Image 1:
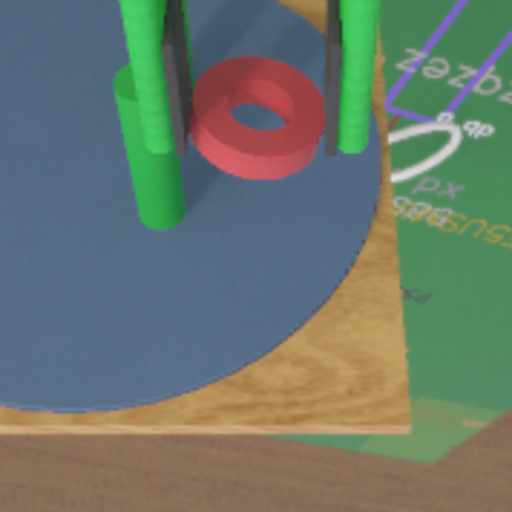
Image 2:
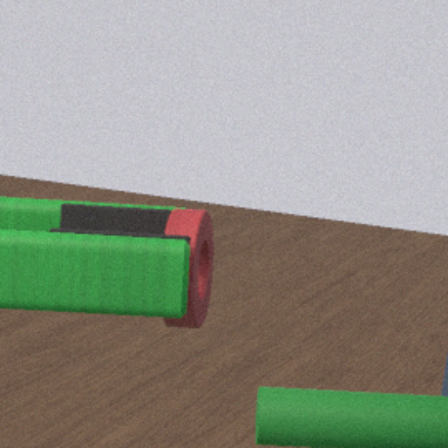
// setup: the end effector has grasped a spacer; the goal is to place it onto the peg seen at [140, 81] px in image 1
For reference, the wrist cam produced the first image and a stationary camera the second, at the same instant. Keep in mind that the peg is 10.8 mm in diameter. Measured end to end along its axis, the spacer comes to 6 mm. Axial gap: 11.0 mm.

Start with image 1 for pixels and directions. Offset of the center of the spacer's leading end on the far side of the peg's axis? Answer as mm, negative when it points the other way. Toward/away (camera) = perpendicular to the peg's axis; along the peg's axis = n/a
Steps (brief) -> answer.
Image 1: leading end at [254, 128], peg at [140, 81]
Image 2: leading end at [203, 269], peg at [257, 415]
Let g be the gap along the axis, d the offset away from image 1's camera, and s the offset to the right in image 1
s ≈ 19.9 mm
In image 1 it looks -11.3 mm out along the axis: 0.69 g + 0.72 d - 0.05 s = -11.3
In image 2 it looks 11.9 mm out along the axis: 1.0 g + 0.01 d + 0.06 s = 11.9
Solving: g = 11.0 mm, d = -24.8 mm
Final answer: -24.8
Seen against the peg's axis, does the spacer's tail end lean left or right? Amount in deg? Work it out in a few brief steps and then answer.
Leading end at [254, 128]
10 mm back along its center line: [264, 89]
If it were straight, that would be at [252, 90]
The difference has a component of 11.3 px right
At about 5.96 px/mm, that's 11.3 / 5.96 = 1.9 mm
Its tail end leans asin(1.9 / 10) = 11° that way, so its leading end points left
Final answer: 11 degrees right
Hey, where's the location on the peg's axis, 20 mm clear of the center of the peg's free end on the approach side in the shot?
[127, 5]
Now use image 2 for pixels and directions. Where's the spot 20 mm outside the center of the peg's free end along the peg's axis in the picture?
[149, 410]
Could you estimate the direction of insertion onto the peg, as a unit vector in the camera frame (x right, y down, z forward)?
[1.00, 0.05, 0.06]
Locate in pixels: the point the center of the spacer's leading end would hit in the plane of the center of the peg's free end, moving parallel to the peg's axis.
[259, 273]
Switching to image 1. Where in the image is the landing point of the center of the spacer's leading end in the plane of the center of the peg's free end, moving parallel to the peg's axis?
[256, 167]
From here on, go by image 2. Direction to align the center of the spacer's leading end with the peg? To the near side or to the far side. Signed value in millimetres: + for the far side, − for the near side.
-16.6
